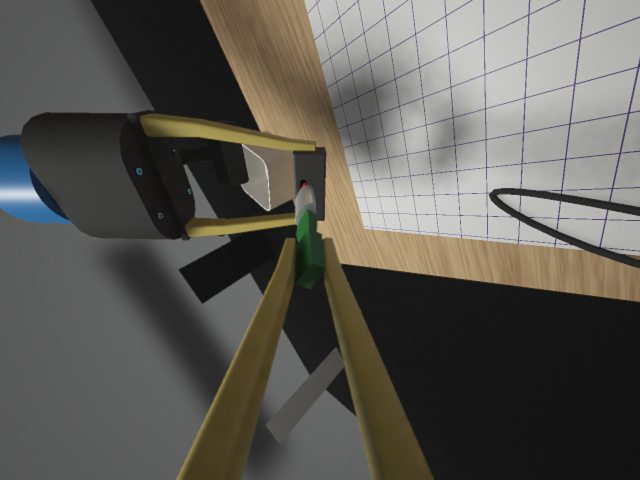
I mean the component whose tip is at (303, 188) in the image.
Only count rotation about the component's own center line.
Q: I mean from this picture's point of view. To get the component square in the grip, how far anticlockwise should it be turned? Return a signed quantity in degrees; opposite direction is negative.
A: 32
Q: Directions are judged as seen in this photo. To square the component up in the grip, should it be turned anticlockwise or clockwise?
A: anticlockwise
